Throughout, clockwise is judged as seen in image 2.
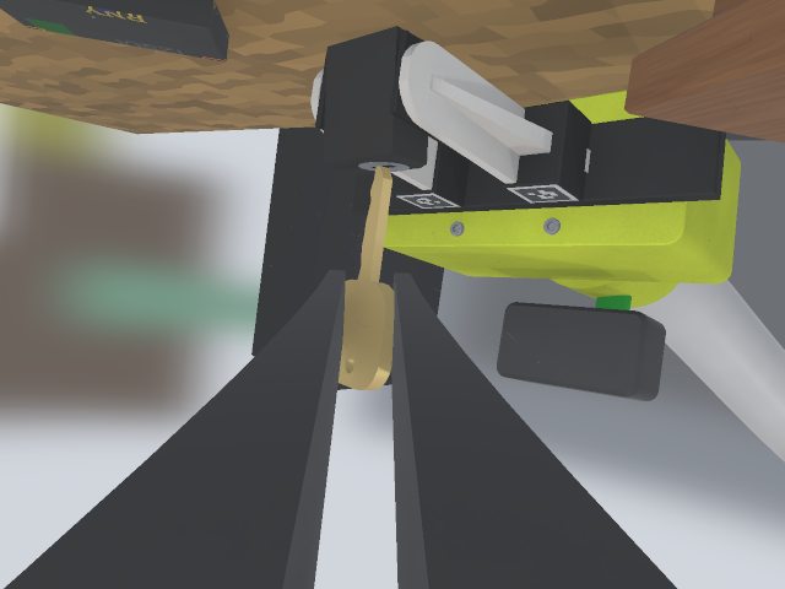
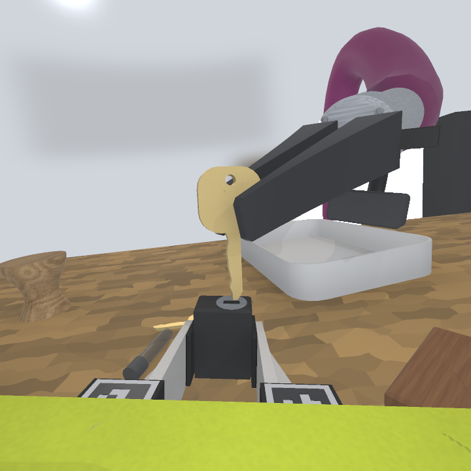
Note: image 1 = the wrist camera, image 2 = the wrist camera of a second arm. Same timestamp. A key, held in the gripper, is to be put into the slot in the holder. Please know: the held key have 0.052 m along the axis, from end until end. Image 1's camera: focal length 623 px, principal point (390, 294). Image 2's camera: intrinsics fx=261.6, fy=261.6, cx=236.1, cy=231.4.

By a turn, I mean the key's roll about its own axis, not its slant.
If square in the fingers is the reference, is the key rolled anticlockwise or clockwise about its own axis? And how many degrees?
clockwise, 31°
